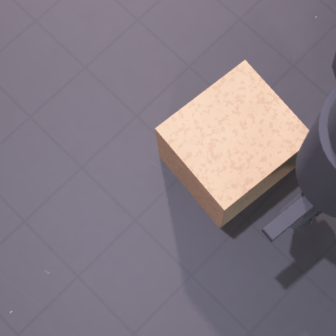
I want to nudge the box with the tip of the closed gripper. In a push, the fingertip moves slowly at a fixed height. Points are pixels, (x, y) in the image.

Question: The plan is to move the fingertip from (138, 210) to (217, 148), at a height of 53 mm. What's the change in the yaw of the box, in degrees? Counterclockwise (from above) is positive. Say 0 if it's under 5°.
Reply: 0

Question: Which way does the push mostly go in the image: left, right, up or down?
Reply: right
